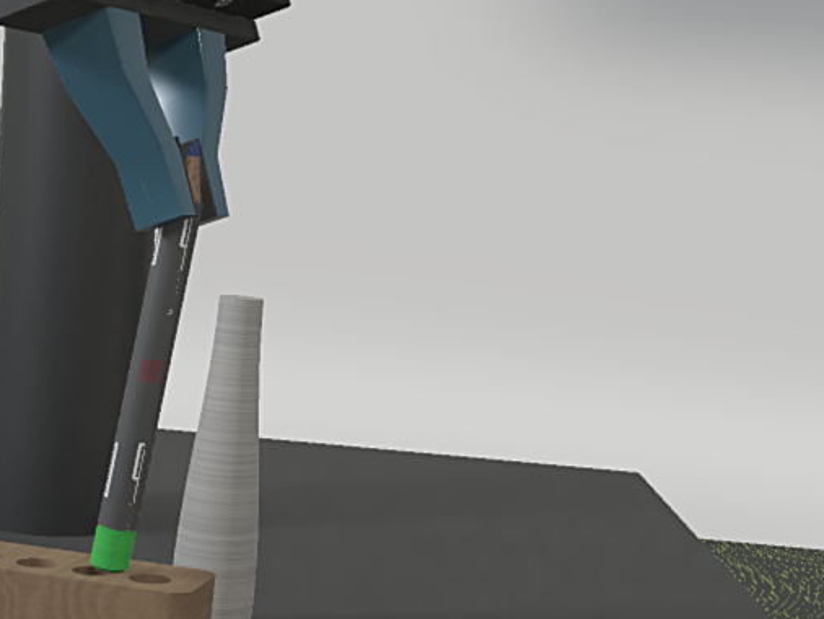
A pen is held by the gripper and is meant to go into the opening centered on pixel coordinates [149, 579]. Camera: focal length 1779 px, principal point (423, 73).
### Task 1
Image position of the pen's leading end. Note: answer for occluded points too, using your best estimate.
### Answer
(108, 568)
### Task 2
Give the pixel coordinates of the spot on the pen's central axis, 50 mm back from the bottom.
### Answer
(151, 360)
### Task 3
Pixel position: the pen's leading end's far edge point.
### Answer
(109, 564)
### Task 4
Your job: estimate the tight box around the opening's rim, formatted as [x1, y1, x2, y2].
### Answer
[128, 573, 171, 584]
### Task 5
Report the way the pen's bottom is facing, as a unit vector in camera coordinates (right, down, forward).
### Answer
[-0.20, 0.98, -0.02]
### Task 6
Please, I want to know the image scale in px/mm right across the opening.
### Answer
4.3
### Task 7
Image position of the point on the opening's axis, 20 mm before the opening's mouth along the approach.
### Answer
(158, 493)
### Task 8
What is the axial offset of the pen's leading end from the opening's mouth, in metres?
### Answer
0.0006 m
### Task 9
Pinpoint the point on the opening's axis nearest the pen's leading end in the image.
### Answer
(150, 576)
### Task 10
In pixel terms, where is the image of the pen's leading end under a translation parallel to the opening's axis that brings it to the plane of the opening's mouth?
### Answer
(108, 570)
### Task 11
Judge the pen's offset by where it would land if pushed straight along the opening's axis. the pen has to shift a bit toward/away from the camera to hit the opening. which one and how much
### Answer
toward, 5.8 mm
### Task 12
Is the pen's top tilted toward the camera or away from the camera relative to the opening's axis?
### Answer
Toward
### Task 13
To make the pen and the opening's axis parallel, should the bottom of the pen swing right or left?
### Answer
Right
